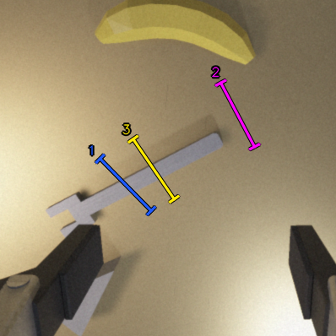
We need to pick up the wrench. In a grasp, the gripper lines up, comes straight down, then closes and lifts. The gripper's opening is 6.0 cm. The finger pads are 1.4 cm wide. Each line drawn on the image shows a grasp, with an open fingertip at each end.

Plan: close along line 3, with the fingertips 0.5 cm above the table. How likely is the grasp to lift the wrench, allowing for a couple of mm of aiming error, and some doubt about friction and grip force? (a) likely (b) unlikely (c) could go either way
a
